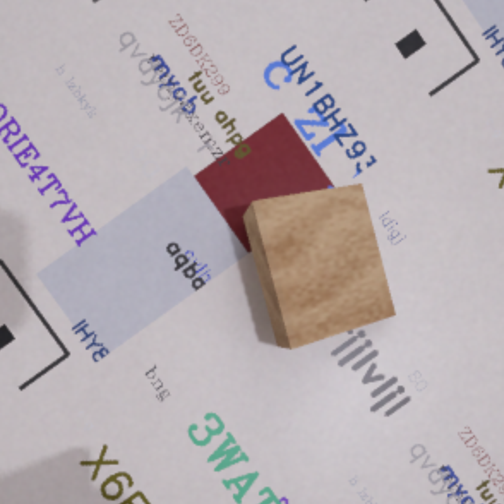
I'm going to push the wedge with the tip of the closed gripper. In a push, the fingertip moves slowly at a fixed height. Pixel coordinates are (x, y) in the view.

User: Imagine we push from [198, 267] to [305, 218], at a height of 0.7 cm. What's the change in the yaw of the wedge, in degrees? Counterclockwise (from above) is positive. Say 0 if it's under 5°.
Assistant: -29

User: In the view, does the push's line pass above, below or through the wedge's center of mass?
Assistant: Above it

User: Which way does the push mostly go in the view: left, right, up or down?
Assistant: right
